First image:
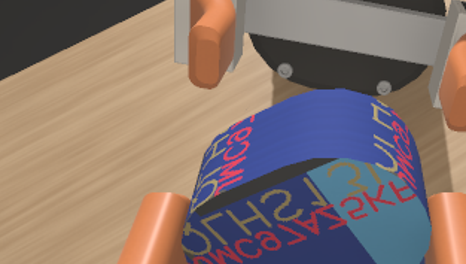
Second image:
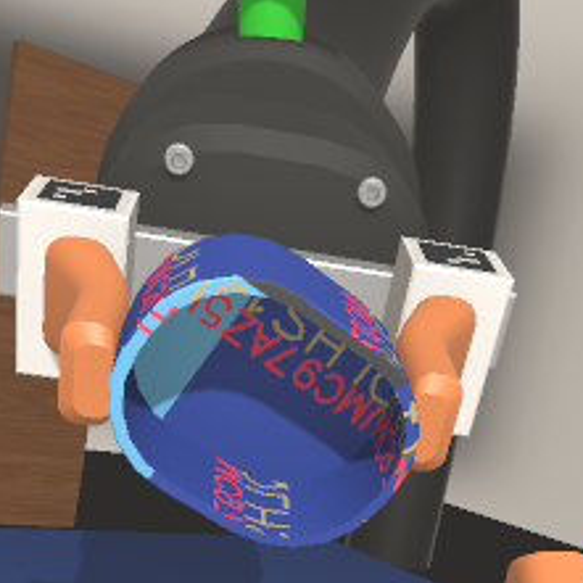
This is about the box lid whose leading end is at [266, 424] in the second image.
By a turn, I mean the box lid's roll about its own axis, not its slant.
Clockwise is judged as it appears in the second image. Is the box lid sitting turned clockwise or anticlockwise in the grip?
Clockwise
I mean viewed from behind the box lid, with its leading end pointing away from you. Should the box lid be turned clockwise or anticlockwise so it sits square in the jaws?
Clockwise
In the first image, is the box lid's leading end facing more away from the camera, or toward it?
Away
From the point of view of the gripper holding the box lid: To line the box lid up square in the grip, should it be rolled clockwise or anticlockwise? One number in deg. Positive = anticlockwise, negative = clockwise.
-27
